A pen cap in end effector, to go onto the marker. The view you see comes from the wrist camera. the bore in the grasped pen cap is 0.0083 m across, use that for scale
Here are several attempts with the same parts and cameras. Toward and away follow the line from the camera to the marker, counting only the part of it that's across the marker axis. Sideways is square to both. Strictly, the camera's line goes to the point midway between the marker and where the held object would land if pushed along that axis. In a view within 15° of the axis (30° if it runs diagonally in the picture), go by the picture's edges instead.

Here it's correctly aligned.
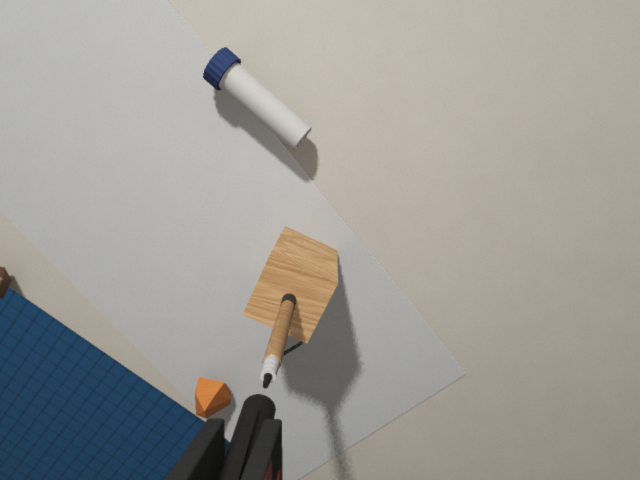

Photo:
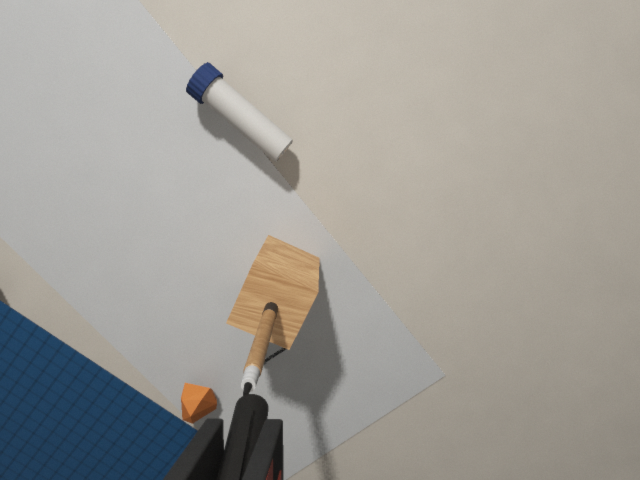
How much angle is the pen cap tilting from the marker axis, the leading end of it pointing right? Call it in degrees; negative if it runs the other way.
-3
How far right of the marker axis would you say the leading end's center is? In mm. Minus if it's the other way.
4
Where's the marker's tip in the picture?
[245, 395]

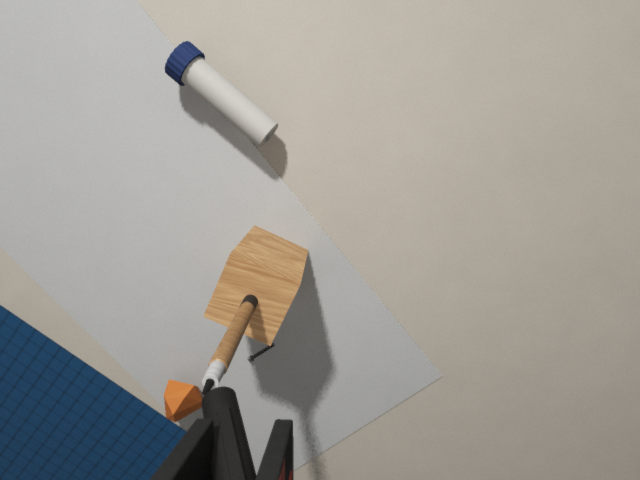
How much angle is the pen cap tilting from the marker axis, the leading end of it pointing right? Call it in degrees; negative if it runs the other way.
-27
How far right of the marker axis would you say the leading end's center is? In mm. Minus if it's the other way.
6
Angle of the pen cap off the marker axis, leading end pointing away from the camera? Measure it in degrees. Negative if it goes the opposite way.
-2
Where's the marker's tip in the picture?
[205, 392]

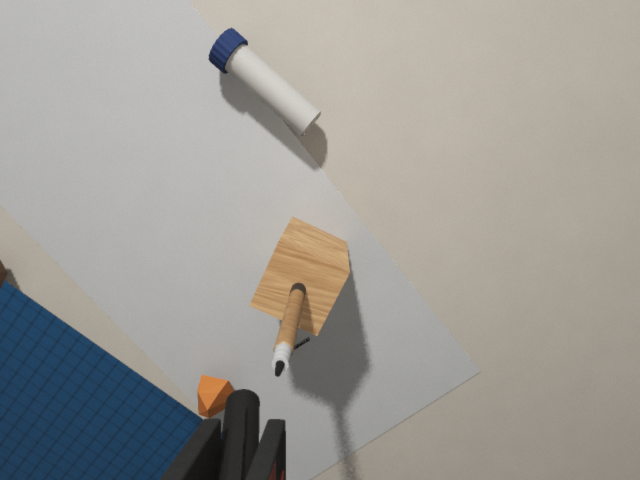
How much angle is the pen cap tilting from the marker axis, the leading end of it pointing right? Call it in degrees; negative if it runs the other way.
-11
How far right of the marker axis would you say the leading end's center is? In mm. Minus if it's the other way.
-9
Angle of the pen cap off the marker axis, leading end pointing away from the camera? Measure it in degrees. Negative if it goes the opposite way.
-5
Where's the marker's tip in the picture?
[277, 374]

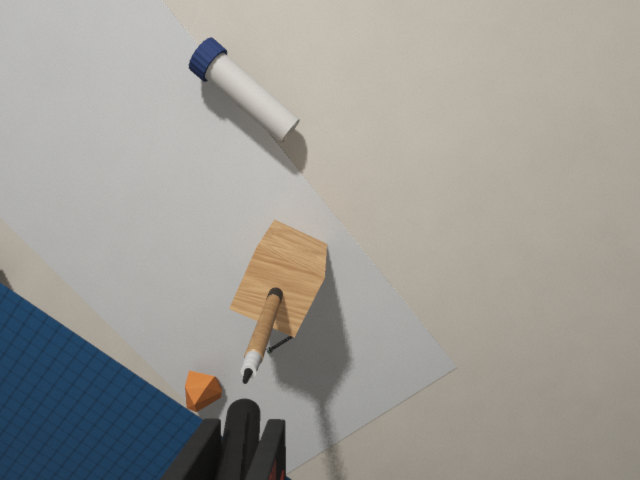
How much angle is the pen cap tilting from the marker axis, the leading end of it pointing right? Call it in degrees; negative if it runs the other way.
-7
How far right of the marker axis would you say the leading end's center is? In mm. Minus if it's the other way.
3
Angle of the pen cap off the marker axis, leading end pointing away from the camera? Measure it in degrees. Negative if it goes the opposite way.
8
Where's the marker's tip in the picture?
[245, 381]

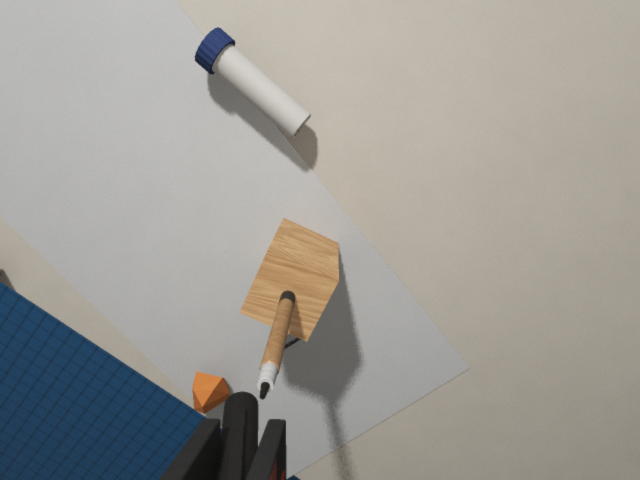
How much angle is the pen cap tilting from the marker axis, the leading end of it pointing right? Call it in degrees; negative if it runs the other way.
-10
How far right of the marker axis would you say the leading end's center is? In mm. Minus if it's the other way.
-7
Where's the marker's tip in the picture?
[262, 397]

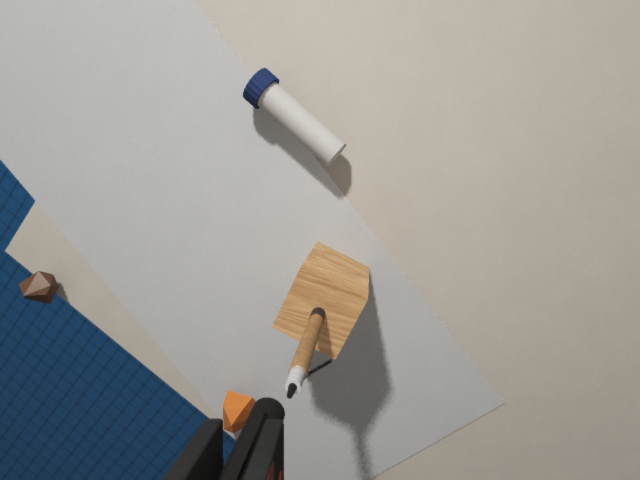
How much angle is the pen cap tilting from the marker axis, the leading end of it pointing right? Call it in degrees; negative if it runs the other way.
0
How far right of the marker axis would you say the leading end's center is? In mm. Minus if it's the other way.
-5
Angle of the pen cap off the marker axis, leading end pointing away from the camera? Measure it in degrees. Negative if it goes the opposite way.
0
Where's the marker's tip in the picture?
[289, 396]

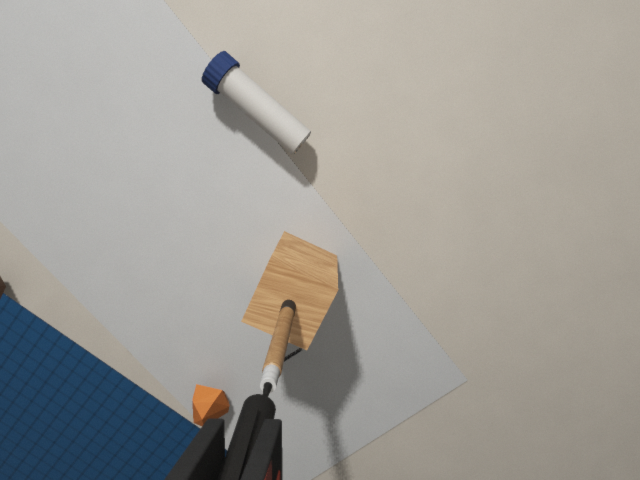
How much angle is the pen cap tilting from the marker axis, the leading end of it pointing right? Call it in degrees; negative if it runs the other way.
0
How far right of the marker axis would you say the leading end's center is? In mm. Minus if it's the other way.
-1
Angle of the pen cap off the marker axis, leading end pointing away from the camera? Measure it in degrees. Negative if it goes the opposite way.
-1
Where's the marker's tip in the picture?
[265, 396]
